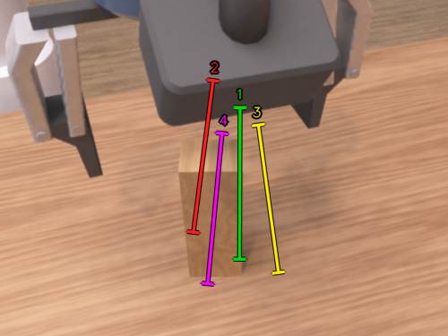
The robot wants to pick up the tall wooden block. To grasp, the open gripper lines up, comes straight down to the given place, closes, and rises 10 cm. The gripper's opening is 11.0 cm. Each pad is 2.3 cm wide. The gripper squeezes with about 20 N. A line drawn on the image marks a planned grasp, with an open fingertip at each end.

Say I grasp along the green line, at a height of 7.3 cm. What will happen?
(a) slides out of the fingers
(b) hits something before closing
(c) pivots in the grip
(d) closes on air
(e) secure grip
e
